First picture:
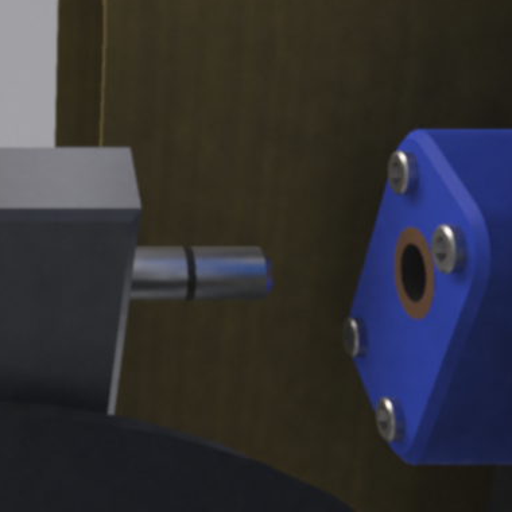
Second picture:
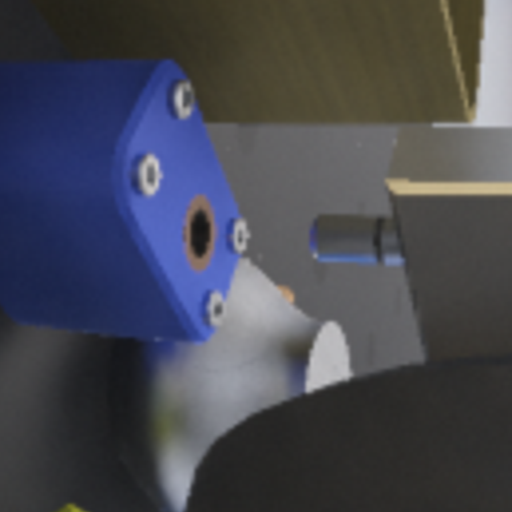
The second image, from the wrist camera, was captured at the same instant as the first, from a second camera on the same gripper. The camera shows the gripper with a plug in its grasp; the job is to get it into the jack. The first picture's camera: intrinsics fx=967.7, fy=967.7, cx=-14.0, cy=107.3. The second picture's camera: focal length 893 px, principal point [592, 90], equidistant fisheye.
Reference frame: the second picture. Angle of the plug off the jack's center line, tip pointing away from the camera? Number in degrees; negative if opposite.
0.0
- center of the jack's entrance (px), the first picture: [413, 272]
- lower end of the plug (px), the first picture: [266, 273]
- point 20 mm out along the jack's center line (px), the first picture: [243, 272]
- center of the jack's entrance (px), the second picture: [199, 233]
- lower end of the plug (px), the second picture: [315, 237]
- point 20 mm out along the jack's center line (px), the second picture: [334, 239]
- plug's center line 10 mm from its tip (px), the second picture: [387, 239]
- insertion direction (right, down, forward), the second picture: [-1.00, 0.00, 0.00]
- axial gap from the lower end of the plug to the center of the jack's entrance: 17.2 mm
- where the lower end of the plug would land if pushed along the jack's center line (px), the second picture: [199, 232]
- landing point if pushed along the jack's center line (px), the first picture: [413, 273]
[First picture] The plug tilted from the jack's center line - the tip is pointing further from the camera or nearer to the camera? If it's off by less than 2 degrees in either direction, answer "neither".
neither
